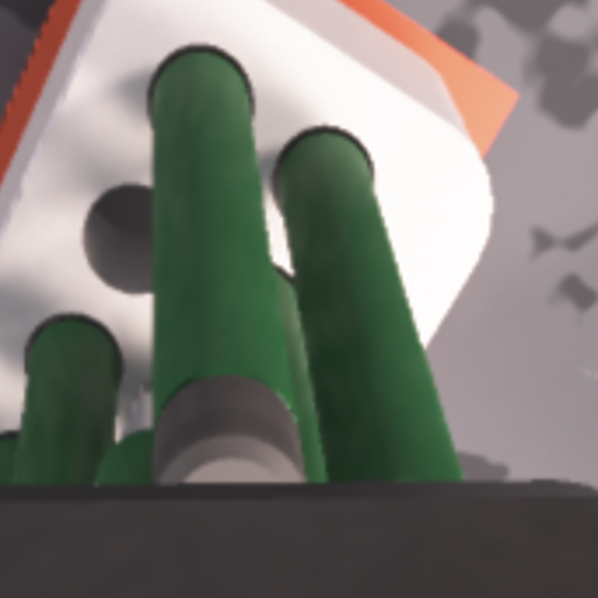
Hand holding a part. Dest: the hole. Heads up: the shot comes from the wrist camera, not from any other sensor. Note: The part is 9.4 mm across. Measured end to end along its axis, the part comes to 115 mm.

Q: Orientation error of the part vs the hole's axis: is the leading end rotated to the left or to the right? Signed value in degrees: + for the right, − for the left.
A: -2
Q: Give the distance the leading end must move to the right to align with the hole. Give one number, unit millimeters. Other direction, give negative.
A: -1.3
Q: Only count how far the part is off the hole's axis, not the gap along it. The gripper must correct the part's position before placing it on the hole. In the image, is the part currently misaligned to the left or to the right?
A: To the right
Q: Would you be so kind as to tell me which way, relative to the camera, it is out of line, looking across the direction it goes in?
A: Toward the camera
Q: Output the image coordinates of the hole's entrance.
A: (134, 240)
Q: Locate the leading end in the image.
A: (146, 387)
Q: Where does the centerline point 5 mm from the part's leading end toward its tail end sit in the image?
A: (149, 409)
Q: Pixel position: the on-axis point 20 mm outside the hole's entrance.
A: (133, 307)
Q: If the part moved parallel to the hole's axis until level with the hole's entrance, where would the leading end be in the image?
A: (147, 221)
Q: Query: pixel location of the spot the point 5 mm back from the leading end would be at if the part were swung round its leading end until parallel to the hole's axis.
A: (146, 410)
